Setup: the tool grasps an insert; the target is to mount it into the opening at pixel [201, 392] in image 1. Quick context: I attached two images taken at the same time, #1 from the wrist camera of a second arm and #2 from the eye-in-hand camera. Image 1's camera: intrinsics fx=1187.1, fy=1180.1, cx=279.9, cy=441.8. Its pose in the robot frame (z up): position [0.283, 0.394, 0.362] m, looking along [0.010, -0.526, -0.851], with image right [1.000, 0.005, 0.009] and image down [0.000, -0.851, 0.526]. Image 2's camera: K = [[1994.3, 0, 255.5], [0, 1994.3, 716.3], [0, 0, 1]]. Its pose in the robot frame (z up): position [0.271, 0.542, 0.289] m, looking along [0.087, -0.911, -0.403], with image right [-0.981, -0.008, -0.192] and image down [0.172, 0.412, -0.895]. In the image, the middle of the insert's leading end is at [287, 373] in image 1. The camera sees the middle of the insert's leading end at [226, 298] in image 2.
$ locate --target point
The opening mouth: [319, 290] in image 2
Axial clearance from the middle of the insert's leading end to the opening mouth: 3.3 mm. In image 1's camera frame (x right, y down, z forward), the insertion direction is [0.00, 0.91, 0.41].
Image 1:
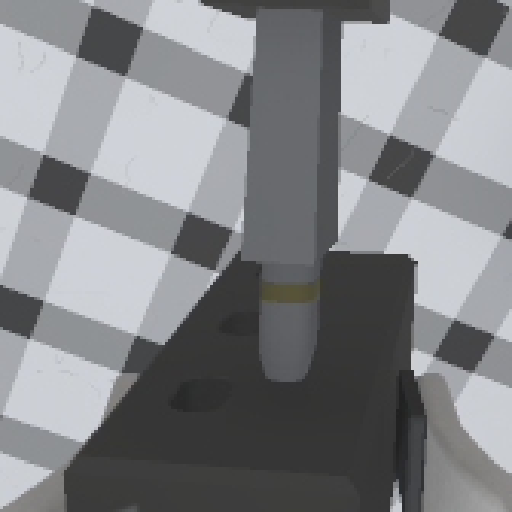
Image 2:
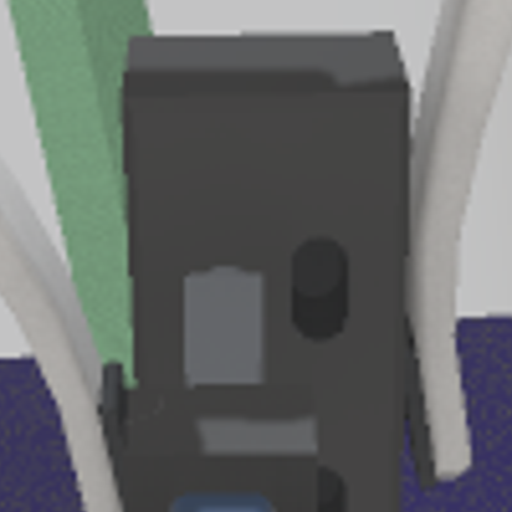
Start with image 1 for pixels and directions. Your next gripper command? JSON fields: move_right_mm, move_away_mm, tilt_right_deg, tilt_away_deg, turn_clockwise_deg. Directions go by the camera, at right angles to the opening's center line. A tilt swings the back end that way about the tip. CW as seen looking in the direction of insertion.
{"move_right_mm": -9.8, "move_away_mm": 2.5, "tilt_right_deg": -2, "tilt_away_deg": -7, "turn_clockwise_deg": 0}
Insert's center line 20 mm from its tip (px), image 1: [294, 194]
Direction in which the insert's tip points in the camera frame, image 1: [-0.04, 0.96, 0.29]
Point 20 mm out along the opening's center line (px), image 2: [328, 360]
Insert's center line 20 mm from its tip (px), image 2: [225, 394]
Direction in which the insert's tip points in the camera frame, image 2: [-0.01, -0.64, 0.77]
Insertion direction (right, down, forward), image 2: [-0.02, -0.53, 0.85]
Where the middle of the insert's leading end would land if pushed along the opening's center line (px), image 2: [226, 288]
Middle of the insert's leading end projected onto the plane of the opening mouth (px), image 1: [287, 399]
